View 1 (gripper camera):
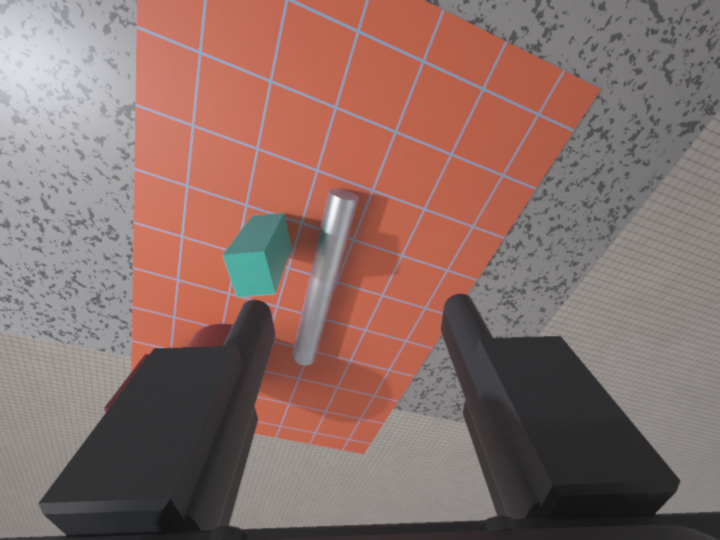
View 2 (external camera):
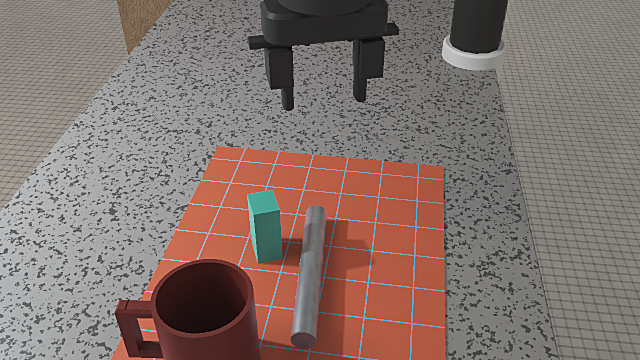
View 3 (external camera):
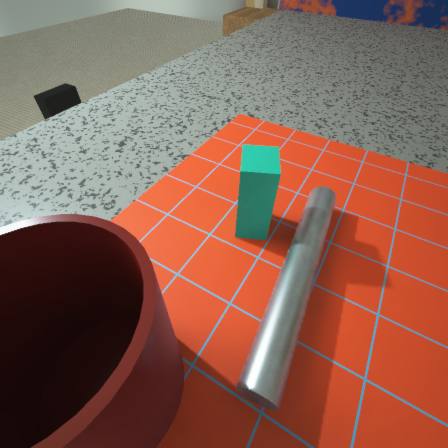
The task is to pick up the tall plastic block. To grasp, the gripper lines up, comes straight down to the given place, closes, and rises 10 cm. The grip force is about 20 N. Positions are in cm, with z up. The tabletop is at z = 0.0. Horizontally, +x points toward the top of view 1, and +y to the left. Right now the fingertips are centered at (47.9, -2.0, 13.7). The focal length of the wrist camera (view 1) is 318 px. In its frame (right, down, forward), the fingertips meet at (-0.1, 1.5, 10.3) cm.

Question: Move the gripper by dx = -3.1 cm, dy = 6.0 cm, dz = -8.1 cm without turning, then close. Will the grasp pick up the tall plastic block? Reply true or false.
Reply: false

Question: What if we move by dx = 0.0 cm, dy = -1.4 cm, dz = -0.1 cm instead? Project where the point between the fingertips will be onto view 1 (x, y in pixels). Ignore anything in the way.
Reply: (399, 314)
